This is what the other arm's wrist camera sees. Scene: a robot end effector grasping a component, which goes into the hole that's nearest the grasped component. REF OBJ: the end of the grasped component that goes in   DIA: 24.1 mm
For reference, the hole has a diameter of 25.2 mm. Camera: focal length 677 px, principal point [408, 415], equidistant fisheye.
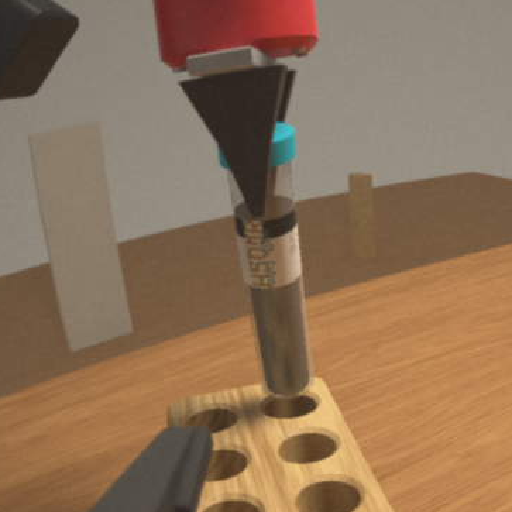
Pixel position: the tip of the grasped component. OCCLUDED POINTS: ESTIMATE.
[288, 383]

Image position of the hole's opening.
[290, 403]

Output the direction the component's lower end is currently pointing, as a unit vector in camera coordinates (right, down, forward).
[0.00, 0.74, 0.67]

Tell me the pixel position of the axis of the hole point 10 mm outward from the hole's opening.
[287, 384]

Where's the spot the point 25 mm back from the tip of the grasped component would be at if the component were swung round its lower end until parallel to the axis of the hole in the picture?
[282, 334]

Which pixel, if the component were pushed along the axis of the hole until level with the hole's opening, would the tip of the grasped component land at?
[290, 403]

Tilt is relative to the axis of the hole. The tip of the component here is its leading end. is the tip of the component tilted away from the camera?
yes

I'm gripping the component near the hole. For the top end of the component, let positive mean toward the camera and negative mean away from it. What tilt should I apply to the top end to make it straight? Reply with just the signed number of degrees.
-12

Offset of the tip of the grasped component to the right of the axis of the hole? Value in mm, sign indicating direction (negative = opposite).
0.2

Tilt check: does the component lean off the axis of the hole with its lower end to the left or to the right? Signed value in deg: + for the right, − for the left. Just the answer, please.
2

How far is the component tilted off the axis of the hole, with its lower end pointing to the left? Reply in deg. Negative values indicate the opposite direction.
-2
